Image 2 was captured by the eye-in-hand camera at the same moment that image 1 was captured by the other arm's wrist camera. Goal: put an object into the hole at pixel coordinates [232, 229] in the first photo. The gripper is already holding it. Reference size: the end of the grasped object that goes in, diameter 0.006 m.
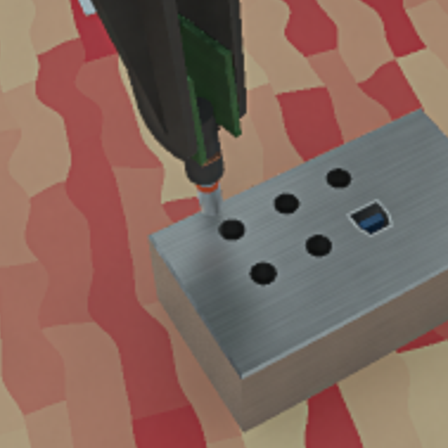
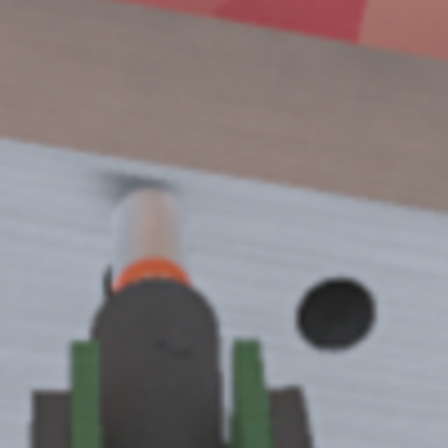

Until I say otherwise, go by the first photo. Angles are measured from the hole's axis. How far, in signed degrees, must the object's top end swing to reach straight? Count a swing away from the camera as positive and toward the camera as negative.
+3°
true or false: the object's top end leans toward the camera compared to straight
true
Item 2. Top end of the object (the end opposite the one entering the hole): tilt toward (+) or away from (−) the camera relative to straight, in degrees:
3°
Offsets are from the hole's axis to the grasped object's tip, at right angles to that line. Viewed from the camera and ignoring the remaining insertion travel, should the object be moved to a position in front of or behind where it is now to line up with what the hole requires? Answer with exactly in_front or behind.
in_front
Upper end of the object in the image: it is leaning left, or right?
left
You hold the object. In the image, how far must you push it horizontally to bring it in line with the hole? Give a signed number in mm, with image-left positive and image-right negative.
-5 mm
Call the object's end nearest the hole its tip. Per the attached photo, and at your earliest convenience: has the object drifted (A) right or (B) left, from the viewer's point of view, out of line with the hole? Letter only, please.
B
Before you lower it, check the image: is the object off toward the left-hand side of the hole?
Yes
